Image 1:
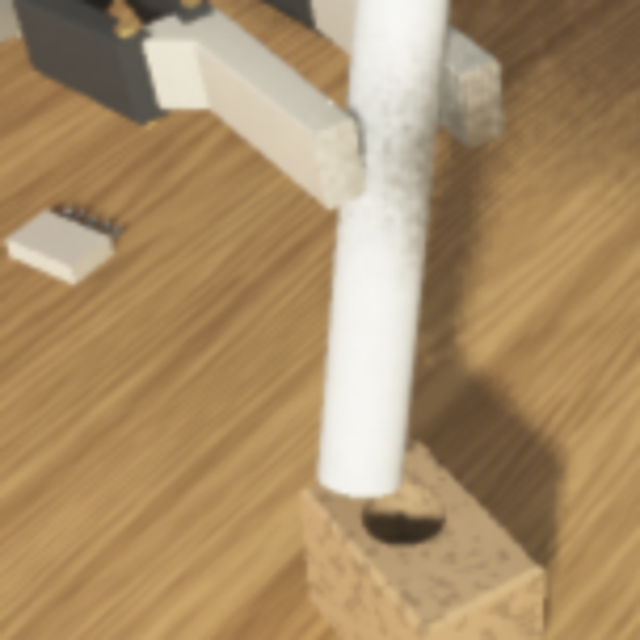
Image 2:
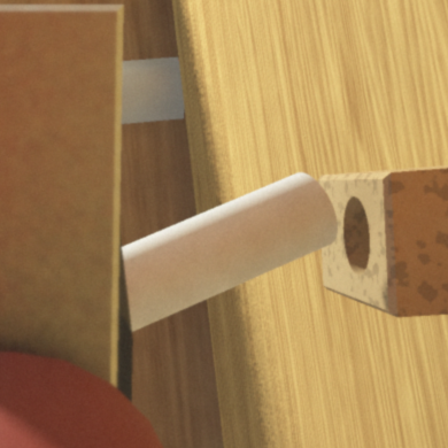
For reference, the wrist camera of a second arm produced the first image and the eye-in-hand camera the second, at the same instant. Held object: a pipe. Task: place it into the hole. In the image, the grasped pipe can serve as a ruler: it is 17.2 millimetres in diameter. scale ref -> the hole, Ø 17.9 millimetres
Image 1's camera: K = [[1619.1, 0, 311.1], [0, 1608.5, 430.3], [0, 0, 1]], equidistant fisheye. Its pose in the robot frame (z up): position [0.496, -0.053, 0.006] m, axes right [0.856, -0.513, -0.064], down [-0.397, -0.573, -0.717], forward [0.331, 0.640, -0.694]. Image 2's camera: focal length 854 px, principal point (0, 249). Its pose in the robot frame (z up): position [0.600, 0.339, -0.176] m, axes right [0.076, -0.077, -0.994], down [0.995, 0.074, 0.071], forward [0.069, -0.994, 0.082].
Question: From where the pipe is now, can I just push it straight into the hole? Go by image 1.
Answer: Not yet. Swing the pipe's back end 8° left and 21° towards the camera, pivoting on its tip. Move the pipe 8.6 mm right and 0.9 mm towards the camera. Then slide it straight in.
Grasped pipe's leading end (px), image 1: (359, 478)
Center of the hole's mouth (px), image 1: (403, 514)
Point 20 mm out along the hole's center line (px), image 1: (401, 446)
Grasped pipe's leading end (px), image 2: (312, 209)
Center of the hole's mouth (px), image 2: (356, 235)
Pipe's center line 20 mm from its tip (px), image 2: (232, 243)
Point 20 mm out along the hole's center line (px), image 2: (265, 242)
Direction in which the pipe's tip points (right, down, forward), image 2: [0.91, -0.38, 0.14]
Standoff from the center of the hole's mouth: 10.7 mm
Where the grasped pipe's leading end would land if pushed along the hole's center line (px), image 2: (362, 205)
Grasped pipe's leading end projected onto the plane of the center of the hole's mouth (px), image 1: (361, 513)
